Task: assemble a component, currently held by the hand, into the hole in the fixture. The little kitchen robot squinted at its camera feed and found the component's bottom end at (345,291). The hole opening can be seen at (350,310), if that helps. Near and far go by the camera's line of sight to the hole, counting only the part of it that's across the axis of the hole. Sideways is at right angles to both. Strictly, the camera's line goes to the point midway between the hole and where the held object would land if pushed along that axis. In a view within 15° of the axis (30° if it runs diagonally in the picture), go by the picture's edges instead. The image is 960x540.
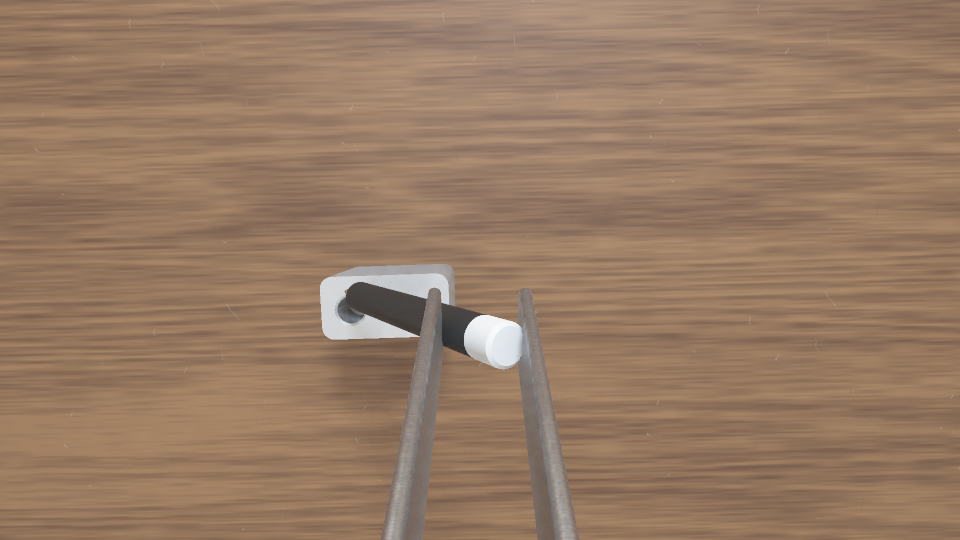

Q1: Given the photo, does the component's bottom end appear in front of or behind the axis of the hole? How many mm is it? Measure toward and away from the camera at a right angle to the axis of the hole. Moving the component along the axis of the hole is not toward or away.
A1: In front, 6.0 mm
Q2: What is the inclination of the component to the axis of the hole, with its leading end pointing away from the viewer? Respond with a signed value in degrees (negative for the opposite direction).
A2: 28.4
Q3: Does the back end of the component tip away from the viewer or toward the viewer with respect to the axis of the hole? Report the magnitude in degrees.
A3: Toward, 28.4 deg
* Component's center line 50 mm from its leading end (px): (393,307)
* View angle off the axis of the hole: 16.8 deg
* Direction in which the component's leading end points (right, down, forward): [-0.53, -0.07, 0.84]
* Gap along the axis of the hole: 11.3 mm
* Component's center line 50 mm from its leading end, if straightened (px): (306,312)
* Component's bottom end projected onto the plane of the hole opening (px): (352,288)
